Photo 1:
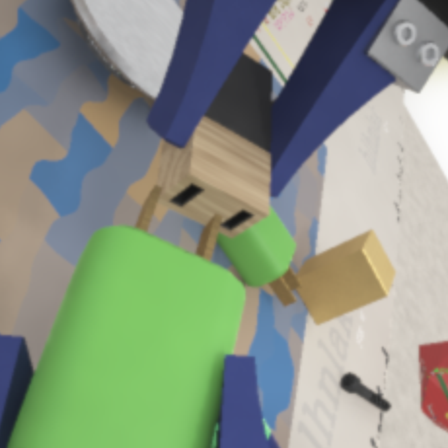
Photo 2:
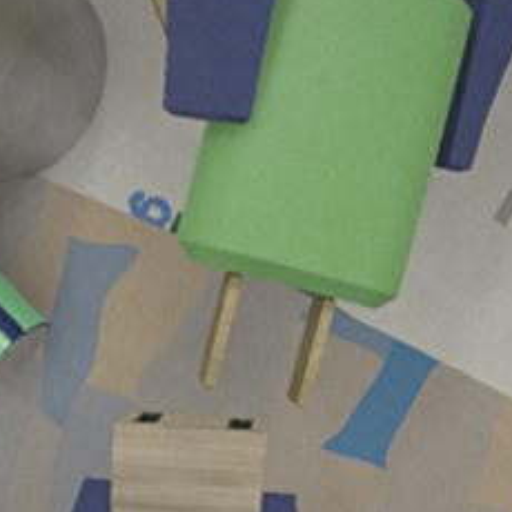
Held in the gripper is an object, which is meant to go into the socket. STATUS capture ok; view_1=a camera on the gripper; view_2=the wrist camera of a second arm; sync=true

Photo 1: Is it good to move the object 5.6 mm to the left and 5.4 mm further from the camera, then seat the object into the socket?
No. That move goes the wrong way. Tilt the object's rear end 9 degrees to the right and 6 degrees further from the camera, pivoting on its tip. Roll it 13 degrees clockwise, as seen from its rear end. Shift the object 5.6 mm to the right and 5.4 mm further from the camera. Then guide it straight in.
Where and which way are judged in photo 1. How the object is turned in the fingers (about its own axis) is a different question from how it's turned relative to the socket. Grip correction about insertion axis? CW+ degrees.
-22°
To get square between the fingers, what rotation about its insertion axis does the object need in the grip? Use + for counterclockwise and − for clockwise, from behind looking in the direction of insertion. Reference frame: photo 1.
22°
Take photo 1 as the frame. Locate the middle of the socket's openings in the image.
(212, 208)
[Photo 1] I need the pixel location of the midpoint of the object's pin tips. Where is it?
(183, 208)
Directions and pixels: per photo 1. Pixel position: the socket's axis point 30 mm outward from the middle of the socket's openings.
(200, 344)
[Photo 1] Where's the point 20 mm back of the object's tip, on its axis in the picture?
(156, 291)
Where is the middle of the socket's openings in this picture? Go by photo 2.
(194, 420)
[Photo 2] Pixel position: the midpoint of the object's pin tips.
(251, 394)
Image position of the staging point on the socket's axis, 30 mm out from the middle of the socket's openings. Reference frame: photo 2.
(208, 201)
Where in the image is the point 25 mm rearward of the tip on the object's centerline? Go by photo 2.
(299, 213)
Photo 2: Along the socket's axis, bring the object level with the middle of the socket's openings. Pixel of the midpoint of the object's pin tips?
(249, 426)
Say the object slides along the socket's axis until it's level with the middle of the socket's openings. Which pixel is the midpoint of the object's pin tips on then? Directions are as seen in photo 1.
(185, 189)
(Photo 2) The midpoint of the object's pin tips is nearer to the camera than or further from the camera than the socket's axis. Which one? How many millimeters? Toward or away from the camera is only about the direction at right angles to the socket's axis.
2.0 mm nearer
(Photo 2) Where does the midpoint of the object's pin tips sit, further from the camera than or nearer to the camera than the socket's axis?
Nearer
